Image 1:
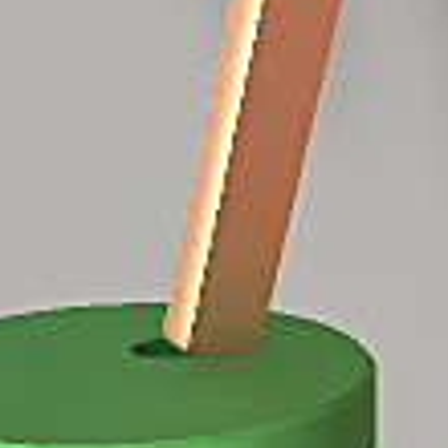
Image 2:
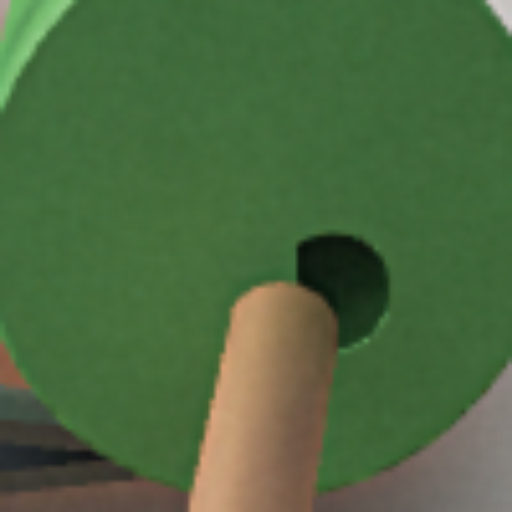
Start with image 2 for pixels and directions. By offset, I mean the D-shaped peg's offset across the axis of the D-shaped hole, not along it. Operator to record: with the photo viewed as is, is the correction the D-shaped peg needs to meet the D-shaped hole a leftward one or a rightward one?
Rightward
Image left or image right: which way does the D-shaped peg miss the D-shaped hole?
Image left
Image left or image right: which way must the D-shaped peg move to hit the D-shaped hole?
Image right
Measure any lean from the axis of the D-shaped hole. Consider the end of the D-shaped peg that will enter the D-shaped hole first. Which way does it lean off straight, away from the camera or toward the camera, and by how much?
Toward the camera, 10°
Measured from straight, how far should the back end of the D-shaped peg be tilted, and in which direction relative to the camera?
10°, toward the camera
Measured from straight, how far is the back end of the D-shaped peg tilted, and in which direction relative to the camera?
10°, away from the camera
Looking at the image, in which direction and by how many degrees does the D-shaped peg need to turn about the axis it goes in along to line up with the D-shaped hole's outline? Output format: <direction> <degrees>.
clockwise 25
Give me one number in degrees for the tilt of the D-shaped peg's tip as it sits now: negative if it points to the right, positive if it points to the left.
-13°
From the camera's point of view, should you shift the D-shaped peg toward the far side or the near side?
The near side
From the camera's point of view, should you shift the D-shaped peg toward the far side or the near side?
The near side
